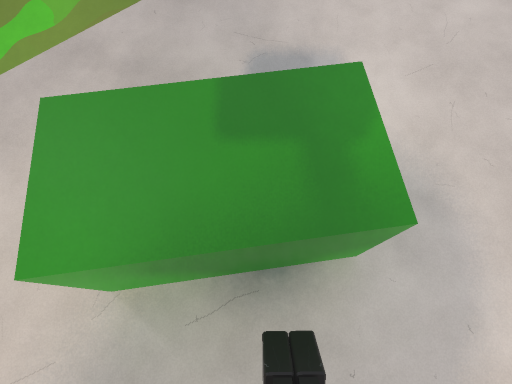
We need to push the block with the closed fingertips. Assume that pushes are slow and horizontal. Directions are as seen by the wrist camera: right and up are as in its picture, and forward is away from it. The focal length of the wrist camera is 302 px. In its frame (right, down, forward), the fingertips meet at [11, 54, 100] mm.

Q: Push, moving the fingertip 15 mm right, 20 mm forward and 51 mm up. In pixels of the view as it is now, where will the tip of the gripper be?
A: [321, 198]

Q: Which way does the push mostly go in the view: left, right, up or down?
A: up

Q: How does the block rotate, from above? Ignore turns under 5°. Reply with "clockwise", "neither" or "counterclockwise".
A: counterclockwise

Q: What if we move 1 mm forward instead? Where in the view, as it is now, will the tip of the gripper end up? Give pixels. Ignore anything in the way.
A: [287, 353]

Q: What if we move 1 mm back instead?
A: [288, 356]
